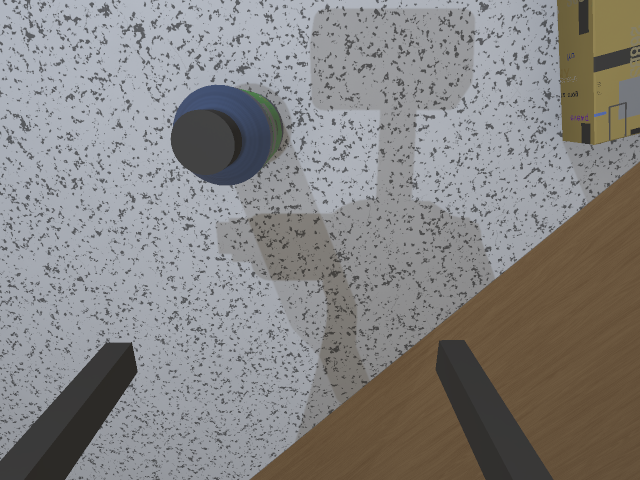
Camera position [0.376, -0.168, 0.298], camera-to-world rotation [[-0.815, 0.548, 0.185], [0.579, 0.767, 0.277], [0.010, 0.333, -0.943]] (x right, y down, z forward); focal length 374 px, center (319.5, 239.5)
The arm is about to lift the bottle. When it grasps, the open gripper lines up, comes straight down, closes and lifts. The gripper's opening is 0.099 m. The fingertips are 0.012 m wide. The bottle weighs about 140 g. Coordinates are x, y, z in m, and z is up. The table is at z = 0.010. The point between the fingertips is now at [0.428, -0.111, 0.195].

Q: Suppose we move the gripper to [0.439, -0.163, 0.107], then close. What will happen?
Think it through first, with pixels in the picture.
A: Open fingertips: [126, 191] and [318, 190]
Their height above the table: 0.097 m
Way in: clear.
Between the pads: nothing. They close 0.006 m to the side of it.
Answer: The fingers miss it, and close on air.

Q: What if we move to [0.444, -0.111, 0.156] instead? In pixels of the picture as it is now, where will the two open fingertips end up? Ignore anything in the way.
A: [149, 318] and [378, 317]

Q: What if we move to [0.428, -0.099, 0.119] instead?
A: [216, 281] and [404, 280]

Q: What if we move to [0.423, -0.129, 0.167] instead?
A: [146, 272] and [405, 271]

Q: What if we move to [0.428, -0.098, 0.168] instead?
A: [187, 336] and [432, 335]

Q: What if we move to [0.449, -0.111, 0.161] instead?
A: [135, 331] and [370, 329]

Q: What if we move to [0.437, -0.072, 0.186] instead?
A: [202, 422] and [460, 420]

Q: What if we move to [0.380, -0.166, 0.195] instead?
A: [118, 124] and [494, 123]

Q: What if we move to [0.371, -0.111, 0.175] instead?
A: [280, 240] and [563, 239]
